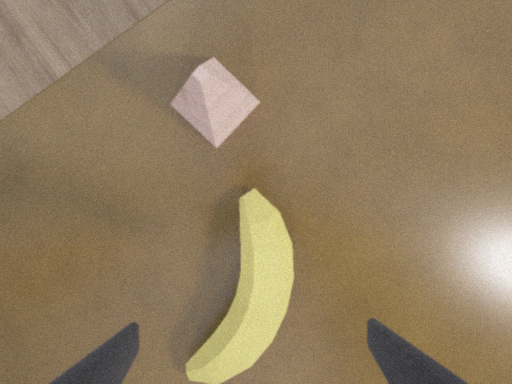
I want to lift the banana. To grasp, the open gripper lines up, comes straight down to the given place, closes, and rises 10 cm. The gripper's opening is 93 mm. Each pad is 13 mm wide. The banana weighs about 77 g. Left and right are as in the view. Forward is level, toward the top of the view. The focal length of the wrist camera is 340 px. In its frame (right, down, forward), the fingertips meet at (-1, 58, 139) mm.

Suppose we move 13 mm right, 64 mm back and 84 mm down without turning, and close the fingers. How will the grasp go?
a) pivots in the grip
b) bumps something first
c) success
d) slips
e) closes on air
b

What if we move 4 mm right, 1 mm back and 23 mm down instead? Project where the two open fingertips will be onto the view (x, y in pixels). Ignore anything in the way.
(164, 315) and (359, 311)

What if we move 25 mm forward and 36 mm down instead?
(161, 255) and (344, 252)

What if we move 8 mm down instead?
(145, 327) and (361, 324)

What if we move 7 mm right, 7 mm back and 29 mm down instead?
(174, 322) and (362, 319)

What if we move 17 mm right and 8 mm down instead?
(185, 327) and (400, 323)

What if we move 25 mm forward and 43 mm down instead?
(165, 251) and (340, 249)

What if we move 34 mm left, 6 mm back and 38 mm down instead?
(98, 311) and (277, 308)
